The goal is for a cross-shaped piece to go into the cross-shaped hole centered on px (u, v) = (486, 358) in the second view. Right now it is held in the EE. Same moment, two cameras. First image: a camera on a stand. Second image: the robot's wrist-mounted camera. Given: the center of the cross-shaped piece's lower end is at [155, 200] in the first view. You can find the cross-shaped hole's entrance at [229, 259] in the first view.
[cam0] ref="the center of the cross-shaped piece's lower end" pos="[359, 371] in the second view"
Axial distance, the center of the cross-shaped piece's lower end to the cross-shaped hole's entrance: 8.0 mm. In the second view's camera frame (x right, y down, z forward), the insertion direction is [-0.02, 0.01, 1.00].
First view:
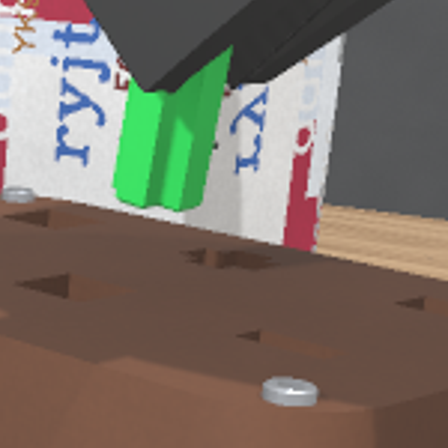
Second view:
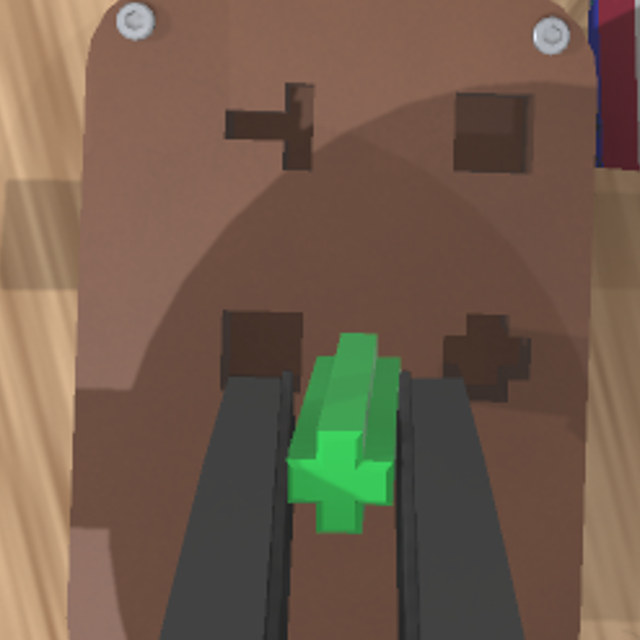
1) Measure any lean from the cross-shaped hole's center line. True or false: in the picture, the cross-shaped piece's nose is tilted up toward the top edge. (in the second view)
True

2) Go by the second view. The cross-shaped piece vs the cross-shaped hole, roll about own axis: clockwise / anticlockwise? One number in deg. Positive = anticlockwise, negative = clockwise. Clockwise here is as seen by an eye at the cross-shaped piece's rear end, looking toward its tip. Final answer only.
1

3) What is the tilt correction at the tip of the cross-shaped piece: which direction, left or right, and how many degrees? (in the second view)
Left, 3°

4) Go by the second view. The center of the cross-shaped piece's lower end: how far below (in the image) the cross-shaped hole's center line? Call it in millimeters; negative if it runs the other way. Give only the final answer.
-0.1

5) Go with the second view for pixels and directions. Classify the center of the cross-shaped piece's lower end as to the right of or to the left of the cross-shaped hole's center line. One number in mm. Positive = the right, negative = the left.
-14.4

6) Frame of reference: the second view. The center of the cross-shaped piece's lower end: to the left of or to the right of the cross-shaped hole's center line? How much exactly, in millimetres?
14.4 mm left
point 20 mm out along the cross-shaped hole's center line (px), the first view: [251, 76]
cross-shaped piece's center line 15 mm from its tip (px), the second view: [349, 424]
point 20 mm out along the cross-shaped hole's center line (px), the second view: [510, 397]
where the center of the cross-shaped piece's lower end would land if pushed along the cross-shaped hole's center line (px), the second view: [359, 357]
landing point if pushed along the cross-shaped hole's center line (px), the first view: [147, 275]

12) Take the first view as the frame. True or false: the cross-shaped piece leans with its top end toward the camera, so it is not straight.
True

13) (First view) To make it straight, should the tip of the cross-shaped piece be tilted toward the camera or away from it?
The tip should be tilted 7° toward the camera.

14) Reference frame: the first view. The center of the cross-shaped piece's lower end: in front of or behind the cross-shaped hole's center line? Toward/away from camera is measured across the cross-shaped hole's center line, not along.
in front
